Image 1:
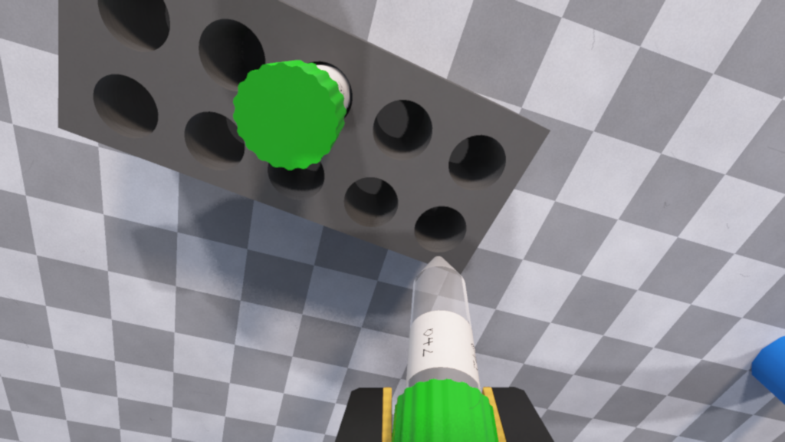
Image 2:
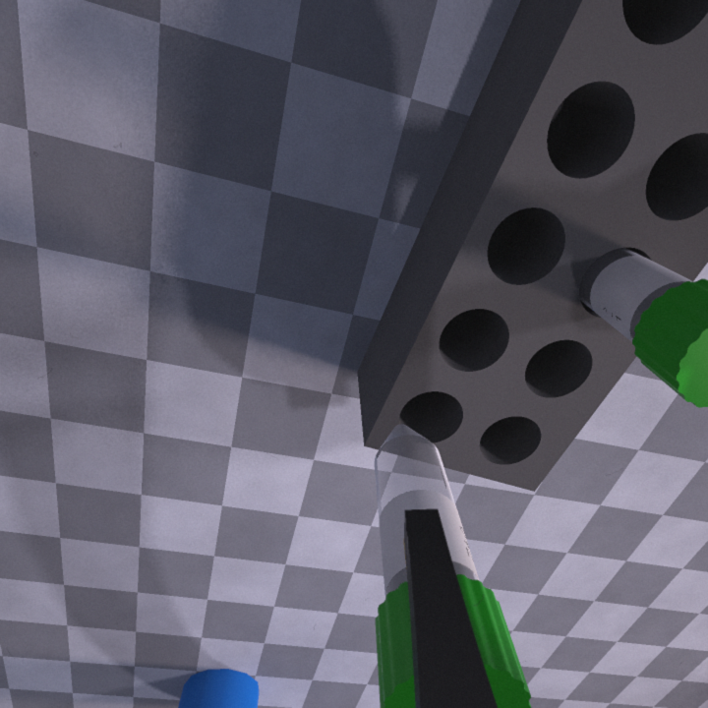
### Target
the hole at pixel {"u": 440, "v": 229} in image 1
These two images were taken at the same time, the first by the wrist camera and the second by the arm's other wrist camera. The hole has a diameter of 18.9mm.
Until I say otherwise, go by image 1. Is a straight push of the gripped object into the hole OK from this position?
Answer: No. Tilt the gripped object's rear end 5.8° right, pivoting on its tip. Move the gripped object 3.4 mm right and 9.1 mm toward the camera. Then push it straight in.

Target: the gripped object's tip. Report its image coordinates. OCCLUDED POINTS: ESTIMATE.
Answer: [438, 261]

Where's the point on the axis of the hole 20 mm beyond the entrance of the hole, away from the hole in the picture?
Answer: [448, 260]

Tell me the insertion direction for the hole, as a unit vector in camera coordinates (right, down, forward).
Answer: [0.00, -0.45, 0.90]

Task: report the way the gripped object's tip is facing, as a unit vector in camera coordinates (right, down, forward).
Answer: [0.10, -0.46, 0.88]

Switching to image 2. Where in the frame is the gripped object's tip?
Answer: [401, 430]

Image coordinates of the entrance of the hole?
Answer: [431, 418]

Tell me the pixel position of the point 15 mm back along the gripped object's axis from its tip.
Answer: [407, 463]

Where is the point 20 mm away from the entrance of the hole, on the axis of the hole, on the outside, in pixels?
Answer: [445, 465]

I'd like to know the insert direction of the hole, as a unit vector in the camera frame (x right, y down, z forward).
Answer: [-0.05, -0.49, 0.87]

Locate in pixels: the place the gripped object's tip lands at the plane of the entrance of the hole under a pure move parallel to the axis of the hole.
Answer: [398, 418]

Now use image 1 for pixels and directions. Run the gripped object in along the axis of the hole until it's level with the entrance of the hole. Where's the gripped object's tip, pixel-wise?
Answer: [436, 252]
